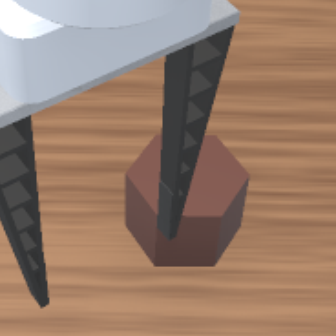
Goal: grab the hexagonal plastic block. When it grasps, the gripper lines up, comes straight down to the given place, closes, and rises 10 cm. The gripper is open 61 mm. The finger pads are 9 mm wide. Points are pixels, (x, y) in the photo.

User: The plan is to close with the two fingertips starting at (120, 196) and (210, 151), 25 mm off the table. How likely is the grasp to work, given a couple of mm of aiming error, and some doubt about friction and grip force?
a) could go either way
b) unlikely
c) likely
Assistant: a
